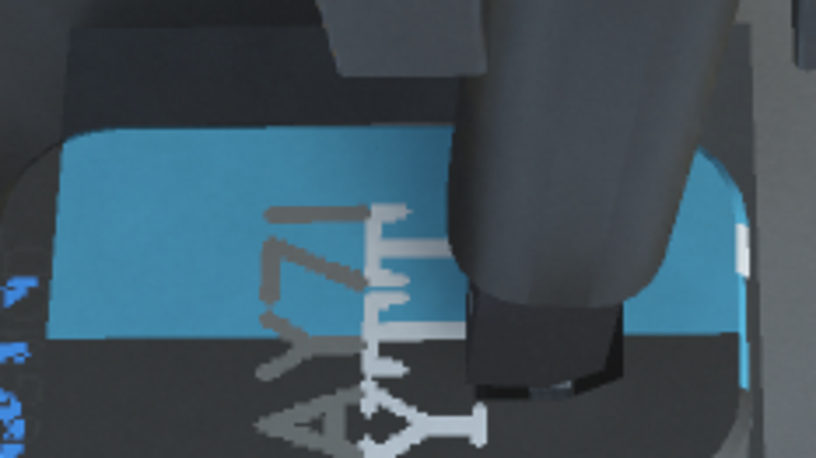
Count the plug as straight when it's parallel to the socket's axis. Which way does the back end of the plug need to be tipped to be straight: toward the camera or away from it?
The back end needs to be tipped away from the camera.
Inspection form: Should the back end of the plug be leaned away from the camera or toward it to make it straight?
The back end should be leaned 2° away from the camera.
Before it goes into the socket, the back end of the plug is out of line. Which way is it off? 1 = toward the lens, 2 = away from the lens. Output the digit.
1
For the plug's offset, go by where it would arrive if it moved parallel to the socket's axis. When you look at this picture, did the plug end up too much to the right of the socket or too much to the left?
left
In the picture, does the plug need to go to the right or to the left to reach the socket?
It needs to go to the right.
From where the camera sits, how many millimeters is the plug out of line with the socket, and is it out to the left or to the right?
0.8 mm, to the left
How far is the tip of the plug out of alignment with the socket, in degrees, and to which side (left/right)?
7 degrees, left
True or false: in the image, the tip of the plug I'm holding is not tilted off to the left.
False
